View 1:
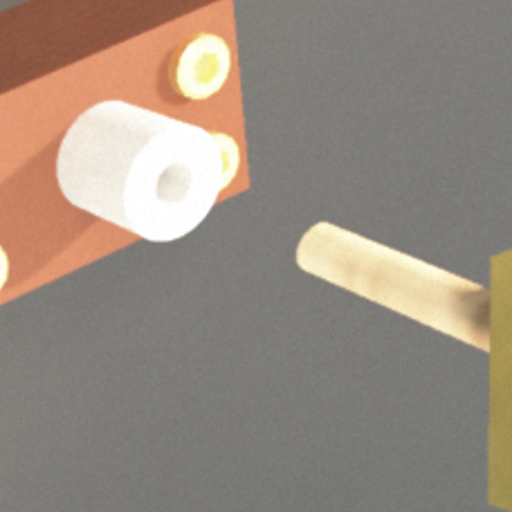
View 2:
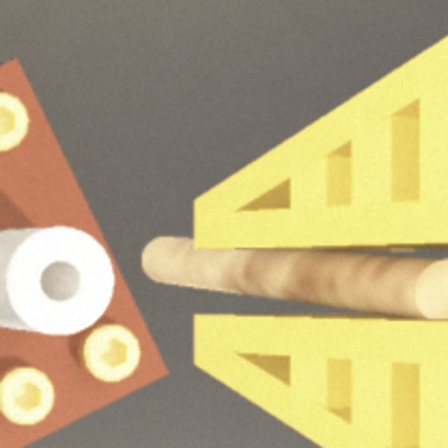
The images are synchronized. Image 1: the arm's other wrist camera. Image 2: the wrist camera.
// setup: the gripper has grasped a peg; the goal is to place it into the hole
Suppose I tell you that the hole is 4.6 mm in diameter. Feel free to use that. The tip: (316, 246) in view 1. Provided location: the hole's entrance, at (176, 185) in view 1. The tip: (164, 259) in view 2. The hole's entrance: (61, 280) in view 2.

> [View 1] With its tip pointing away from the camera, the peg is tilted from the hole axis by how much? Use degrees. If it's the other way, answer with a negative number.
-3

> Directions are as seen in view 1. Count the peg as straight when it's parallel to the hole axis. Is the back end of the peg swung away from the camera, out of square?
Yes

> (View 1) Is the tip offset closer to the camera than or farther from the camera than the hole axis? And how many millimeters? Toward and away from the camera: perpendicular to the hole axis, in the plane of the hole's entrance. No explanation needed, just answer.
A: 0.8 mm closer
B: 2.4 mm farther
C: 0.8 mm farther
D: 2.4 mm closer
D

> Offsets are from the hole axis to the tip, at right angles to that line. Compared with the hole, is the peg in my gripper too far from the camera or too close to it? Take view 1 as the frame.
It's too close to the camera.

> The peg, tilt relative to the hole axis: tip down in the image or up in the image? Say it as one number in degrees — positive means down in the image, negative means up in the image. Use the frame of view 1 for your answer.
-1
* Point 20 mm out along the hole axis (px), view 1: (328, 246)
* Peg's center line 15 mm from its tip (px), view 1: (465, 310)
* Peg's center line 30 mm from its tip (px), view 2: (371, 283)
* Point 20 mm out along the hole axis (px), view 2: (157, 285)
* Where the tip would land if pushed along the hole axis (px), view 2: (62, 258)
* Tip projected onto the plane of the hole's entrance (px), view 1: (157, 182)
